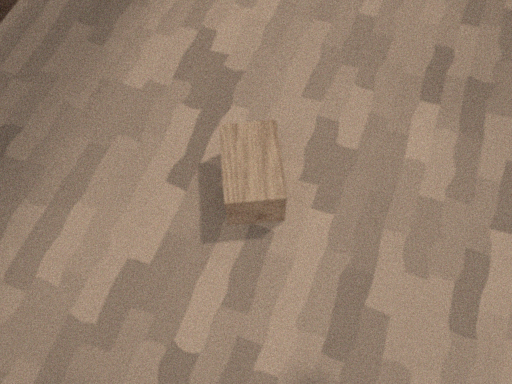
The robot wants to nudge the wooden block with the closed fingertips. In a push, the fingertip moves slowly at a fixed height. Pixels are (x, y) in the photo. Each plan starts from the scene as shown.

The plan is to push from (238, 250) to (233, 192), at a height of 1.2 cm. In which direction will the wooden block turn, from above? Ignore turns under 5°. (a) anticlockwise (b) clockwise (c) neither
b

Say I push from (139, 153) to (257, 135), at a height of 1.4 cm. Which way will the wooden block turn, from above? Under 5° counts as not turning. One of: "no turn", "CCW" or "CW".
CW
